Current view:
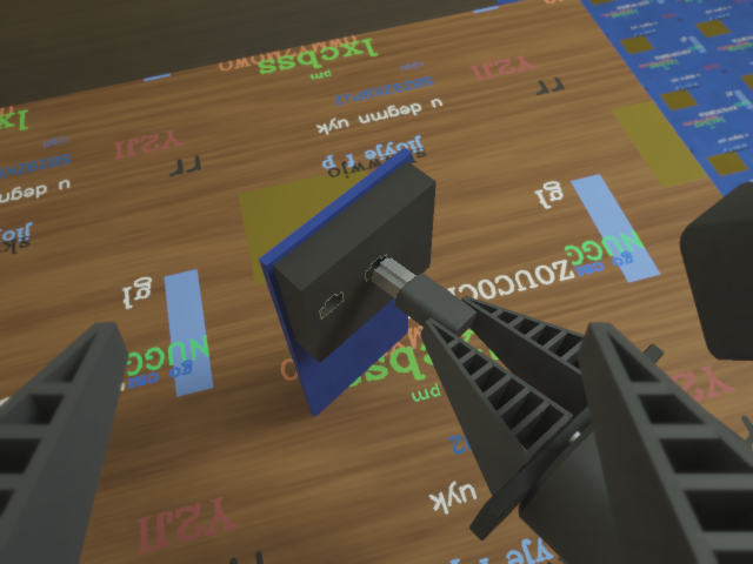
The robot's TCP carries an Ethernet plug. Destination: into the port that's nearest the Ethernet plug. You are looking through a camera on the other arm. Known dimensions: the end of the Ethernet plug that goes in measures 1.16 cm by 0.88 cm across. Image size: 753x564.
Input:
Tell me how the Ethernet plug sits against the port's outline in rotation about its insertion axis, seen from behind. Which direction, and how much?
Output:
Clockwise, 19 degrees
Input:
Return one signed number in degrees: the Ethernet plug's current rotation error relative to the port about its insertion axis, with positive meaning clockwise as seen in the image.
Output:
19
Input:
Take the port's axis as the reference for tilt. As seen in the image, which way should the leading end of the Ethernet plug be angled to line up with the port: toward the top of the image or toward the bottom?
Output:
top
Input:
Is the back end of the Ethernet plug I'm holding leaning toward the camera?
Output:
No.
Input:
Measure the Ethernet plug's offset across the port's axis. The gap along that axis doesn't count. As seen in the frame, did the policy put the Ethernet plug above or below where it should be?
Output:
Above
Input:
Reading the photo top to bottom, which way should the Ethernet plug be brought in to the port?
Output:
Toward the bottom
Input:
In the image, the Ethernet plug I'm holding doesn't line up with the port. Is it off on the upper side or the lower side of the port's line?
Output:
upper
